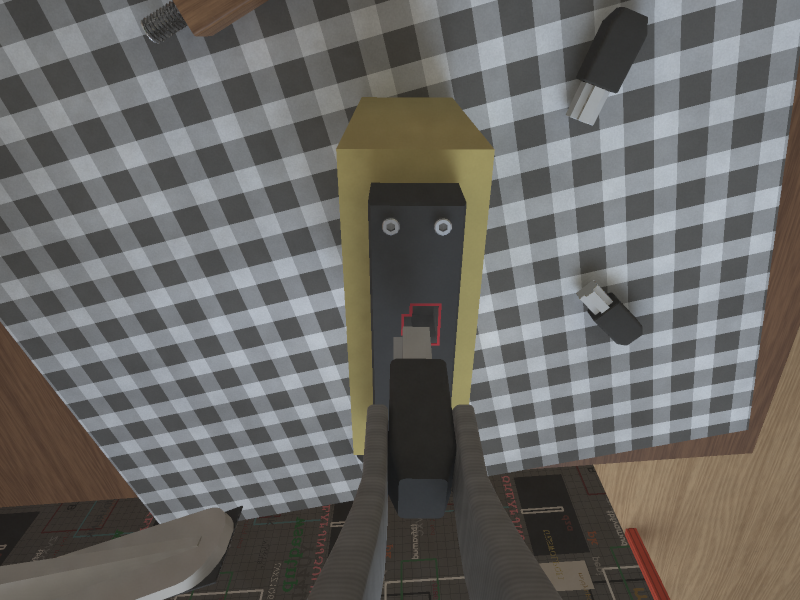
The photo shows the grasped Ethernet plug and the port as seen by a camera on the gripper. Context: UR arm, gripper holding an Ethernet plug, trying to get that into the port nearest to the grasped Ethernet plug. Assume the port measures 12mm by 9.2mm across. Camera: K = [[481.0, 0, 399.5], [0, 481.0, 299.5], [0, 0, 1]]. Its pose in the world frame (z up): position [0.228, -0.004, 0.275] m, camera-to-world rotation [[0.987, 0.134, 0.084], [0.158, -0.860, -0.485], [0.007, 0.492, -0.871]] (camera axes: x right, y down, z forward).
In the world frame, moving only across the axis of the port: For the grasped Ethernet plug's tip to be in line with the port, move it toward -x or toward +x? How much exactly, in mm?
+x, 2.9 mm
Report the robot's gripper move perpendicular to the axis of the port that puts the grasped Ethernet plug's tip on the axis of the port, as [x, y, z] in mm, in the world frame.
[2.9, 0.5, 0.0]
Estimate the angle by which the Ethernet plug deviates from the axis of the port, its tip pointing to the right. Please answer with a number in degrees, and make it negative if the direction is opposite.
1
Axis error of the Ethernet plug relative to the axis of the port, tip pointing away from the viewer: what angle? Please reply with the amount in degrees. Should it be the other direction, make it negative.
-4
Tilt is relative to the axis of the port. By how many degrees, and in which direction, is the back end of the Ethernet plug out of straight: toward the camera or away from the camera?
4°, away from the camera
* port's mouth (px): x=424, y=324
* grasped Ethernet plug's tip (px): x=415, y=344
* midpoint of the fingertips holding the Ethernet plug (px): x=419, y=430
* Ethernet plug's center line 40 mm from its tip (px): x=421, y=478
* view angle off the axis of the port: 33°
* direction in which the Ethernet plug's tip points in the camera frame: [0.00, -0.55, 0.84]
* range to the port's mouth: 13.1 cm
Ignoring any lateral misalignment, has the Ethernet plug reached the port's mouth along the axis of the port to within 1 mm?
no
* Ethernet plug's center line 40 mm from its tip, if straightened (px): x=422, y=469
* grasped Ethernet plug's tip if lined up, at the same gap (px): x=426, y=344
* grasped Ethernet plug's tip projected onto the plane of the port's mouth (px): x=413, y=325
